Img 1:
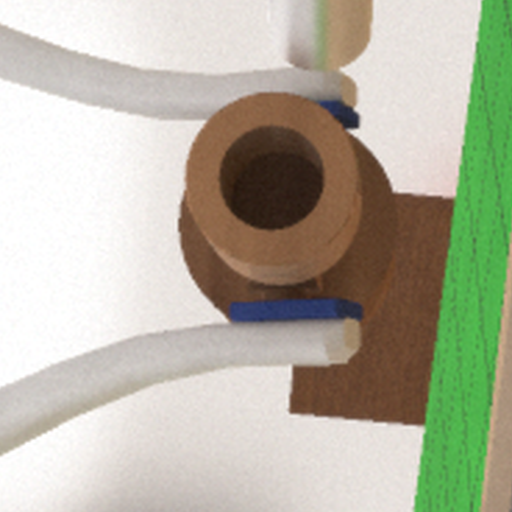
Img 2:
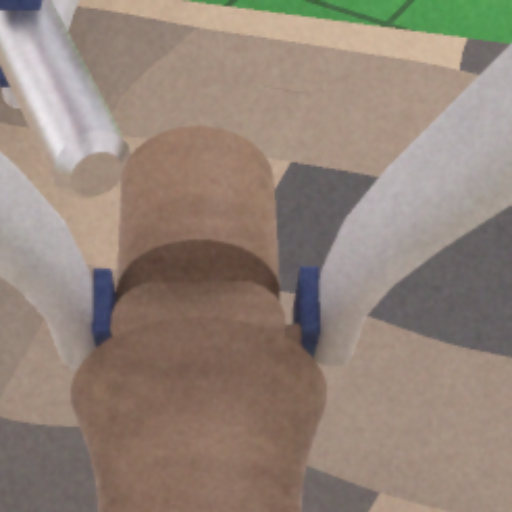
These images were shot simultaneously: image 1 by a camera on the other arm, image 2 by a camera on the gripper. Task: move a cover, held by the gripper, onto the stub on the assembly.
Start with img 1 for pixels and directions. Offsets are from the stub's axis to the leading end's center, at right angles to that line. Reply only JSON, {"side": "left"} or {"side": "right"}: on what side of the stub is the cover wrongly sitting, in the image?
{"side": "left"}
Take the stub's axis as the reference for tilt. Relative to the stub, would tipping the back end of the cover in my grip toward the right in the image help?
No
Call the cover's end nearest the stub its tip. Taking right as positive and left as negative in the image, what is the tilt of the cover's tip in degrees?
-3°
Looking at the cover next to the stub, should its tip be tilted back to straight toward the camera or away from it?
Its tip should be tilted back away from the camera.
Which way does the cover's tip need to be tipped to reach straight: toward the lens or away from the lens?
Away from the lens, by 21°.
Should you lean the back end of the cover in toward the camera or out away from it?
toward
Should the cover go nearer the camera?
No
